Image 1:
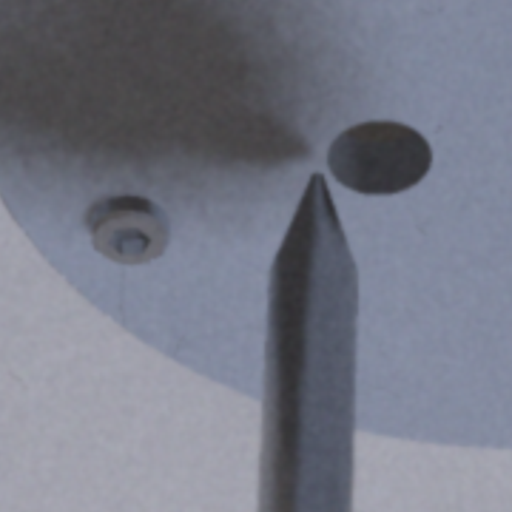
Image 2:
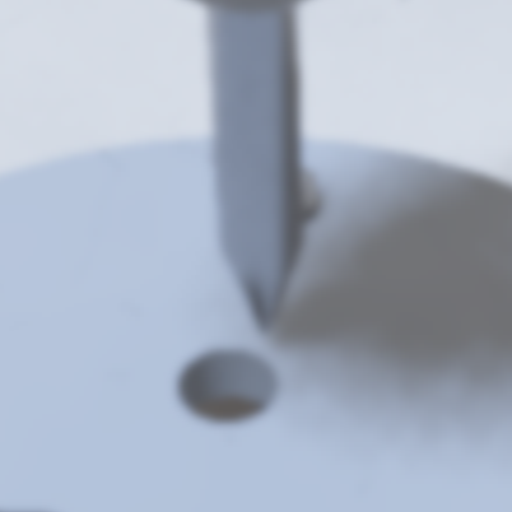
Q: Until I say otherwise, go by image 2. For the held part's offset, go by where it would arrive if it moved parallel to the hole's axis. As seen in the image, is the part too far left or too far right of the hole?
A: Too far right

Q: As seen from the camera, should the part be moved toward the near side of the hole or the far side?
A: near

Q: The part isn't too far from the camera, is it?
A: Yes, it is.
